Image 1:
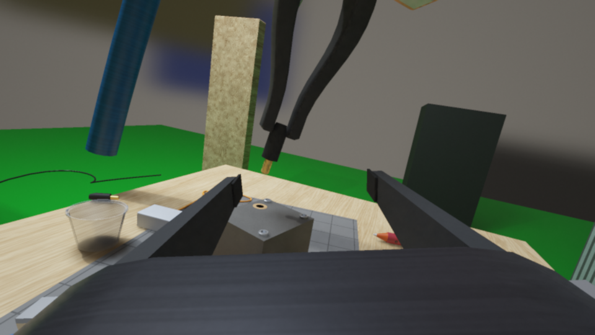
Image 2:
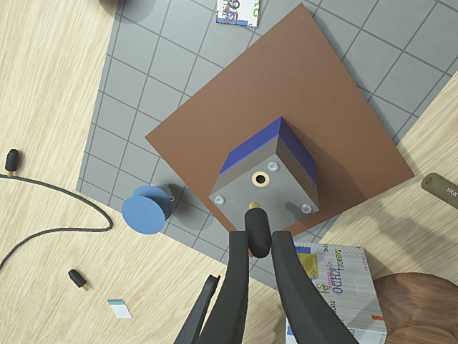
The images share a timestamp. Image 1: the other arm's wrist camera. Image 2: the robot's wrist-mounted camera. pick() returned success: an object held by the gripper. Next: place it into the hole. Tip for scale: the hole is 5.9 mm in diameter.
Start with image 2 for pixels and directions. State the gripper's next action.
Tilt the object's back end 11.1° left, pivoting on its leading end. Shift the object 2.6 mm toward the camera. Then guide it straight in.
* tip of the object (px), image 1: [264, 173]
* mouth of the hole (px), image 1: [260, 206]
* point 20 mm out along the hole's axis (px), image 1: [263, 180]
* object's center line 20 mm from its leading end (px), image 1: [273, 146]
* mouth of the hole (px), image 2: [260, 179]
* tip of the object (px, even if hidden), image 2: [254, 205]
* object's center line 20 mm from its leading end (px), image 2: [257, 228]
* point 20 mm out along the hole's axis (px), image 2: [256, 196]
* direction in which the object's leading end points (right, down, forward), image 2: [0.00, -0.44, 0.90]
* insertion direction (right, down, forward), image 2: [0.20, -0.43, 0.88]
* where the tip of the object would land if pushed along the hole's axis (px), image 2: [259, 183]
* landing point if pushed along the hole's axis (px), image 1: [259, 207]
